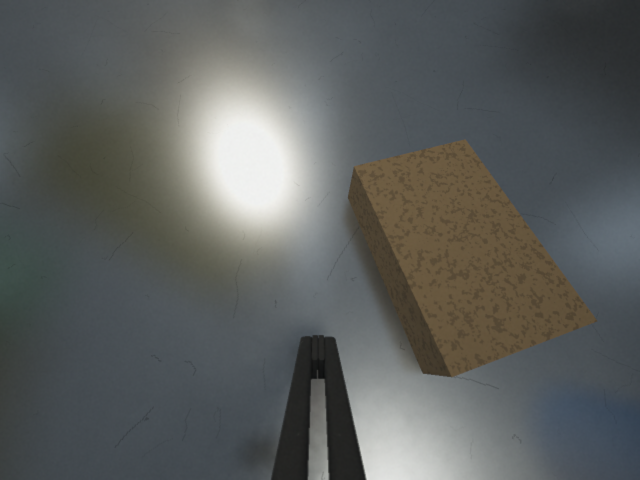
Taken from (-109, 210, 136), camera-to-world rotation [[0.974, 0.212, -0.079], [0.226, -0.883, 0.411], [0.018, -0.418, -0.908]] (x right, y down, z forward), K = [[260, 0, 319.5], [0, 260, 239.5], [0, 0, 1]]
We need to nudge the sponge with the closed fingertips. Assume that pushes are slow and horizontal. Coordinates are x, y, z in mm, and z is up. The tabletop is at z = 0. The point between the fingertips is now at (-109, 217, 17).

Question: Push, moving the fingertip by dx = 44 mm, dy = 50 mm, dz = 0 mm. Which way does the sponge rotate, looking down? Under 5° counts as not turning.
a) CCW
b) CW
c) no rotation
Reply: c

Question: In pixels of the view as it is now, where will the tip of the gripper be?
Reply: (428, 259)

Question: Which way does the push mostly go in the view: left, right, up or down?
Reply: right

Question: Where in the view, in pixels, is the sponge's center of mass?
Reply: (445, 246)

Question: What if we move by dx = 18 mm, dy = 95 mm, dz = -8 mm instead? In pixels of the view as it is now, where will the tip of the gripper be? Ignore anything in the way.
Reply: (383, 185)

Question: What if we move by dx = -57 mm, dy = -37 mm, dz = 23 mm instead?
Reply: (109, 422)

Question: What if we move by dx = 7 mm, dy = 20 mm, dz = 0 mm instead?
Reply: (341, 301)

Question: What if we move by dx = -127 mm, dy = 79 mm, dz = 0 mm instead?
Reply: (139, 151)

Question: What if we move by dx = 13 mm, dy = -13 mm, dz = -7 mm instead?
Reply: (340, 384)
